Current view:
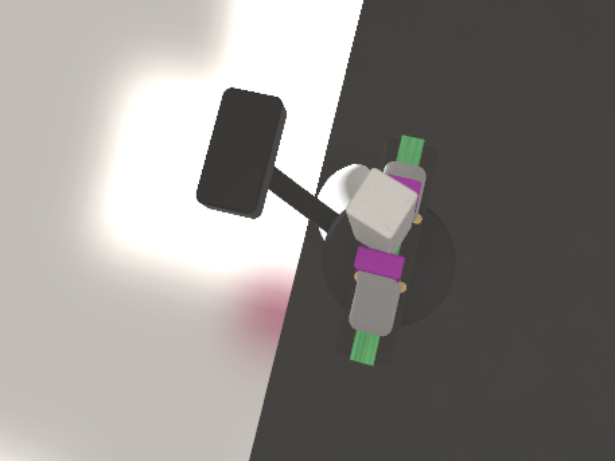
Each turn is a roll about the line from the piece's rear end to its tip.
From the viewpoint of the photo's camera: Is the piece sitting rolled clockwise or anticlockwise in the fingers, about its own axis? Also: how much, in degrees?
19° clockwise
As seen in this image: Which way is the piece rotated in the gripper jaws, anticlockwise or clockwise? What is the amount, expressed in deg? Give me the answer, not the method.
19° clockwise
